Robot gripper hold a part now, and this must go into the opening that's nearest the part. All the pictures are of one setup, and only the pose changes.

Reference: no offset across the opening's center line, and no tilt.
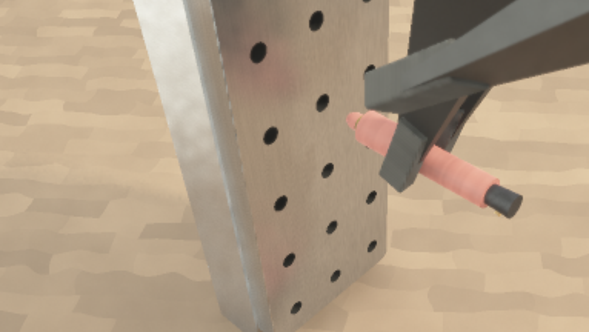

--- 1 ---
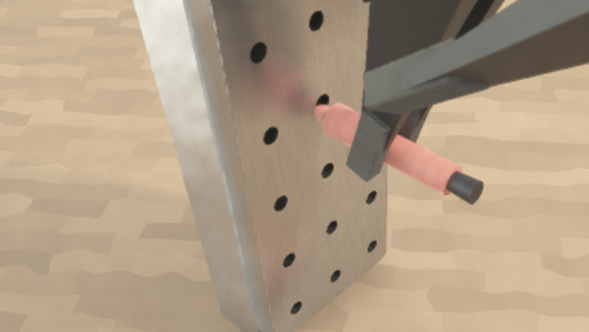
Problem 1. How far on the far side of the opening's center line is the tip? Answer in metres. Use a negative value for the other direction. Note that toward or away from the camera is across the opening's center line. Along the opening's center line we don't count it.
-0.0007
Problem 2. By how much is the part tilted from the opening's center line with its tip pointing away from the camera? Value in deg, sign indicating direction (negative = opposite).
-1
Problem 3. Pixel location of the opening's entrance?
[322, 102]
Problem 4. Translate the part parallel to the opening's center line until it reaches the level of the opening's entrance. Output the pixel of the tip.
[317, 110]
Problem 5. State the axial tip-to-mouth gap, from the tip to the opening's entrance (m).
0.0002

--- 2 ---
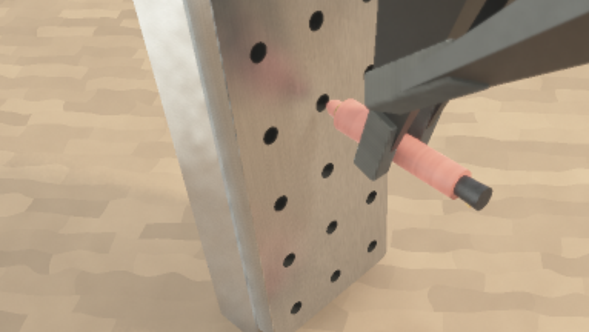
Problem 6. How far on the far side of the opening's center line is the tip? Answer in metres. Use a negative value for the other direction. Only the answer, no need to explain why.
-0.0033
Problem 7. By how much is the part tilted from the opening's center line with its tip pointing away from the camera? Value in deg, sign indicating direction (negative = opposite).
2
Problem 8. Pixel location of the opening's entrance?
[322, 102]
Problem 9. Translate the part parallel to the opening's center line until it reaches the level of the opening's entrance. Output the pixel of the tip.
[318, 98]
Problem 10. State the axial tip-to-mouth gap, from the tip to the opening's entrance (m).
0.0061

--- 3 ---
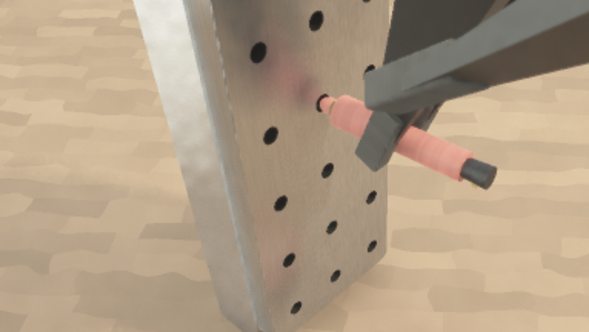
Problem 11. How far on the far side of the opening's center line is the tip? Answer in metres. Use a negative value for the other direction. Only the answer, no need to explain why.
-0.0001
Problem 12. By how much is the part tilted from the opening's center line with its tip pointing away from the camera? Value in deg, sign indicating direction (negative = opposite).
-4
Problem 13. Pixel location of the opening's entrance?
[322, 102]
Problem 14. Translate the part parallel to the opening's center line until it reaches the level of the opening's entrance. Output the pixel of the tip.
[322, 102]
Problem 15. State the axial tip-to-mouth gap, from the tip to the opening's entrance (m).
0.0003

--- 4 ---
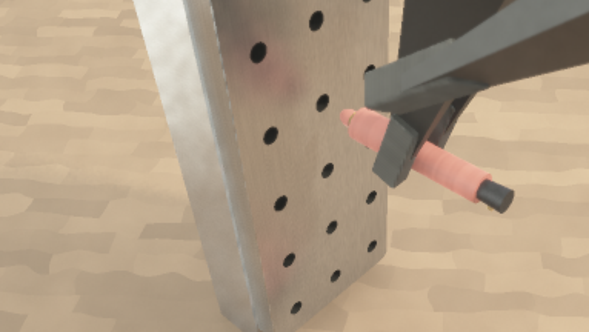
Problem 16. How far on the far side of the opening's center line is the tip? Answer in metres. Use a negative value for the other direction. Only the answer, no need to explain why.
0.0001
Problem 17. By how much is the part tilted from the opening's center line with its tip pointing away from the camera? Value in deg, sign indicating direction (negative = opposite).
0
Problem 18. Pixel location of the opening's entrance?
[322, 102]
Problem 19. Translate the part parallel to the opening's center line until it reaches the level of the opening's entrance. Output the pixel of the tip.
[322, 103]
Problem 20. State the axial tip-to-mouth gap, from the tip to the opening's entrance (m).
0.0109

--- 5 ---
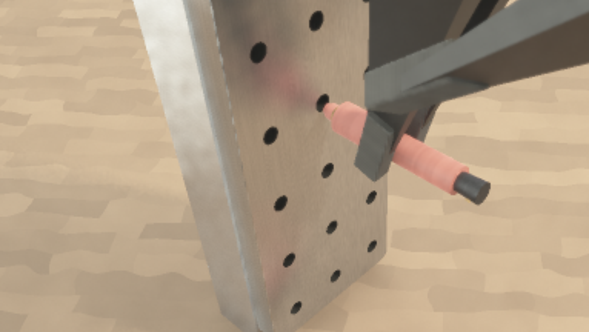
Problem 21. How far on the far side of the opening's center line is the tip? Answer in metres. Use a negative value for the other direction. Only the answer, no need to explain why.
0.0016
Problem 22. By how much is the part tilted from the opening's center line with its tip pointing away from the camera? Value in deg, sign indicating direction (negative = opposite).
0
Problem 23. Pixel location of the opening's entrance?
[322, 102]
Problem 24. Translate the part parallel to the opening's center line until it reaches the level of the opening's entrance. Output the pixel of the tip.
[323, 106]
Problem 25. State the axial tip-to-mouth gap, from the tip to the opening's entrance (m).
0.0018

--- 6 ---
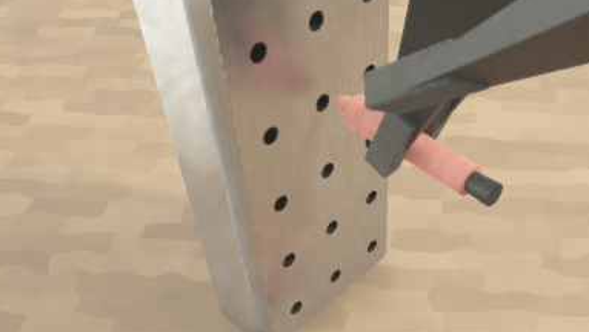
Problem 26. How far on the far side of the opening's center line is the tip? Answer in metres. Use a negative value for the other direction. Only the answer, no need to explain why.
-0.0024
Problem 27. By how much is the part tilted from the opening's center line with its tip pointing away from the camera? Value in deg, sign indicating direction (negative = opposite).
2
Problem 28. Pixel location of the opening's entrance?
[322, 102]
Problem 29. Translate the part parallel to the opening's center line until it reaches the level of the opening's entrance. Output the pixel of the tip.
[323, 92]
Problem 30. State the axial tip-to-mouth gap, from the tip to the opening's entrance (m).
0.0083

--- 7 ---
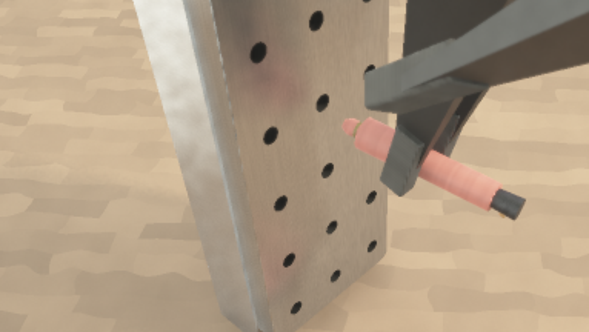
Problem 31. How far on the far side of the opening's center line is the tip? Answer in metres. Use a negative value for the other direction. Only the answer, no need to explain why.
0.0026
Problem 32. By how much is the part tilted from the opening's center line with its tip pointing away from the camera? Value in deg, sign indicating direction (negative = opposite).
-12
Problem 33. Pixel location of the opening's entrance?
[322, 102]
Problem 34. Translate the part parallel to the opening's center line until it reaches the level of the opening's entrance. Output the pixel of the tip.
[322, 111]
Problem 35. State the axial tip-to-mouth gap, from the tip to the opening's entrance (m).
0.0118
